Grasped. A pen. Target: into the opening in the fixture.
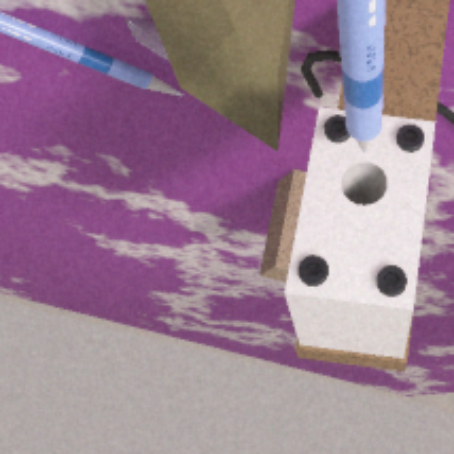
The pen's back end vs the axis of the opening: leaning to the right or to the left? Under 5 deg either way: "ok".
ok
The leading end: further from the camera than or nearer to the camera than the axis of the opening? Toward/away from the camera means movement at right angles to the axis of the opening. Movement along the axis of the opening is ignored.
Further
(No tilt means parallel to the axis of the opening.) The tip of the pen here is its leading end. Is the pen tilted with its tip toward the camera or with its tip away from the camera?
It's tilted 3.8° with its tip away from the camera.
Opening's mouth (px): (364, 183)
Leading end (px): (364, 151)
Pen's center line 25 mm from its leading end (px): (363, 106)
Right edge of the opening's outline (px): (387, 183)
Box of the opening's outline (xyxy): [341, 161, 387, 205]
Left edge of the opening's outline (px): (341, 183)
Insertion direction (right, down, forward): [-0.05, 0.46, 0.89]
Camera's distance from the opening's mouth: 20.7 cm
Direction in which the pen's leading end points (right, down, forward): [-0.04, 0.40, 0.91]
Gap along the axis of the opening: 14.0 mm
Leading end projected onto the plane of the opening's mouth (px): (364, 175)
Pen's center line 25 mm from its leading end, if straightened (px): (364, 98)
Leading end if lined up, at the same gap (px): (364, 159)
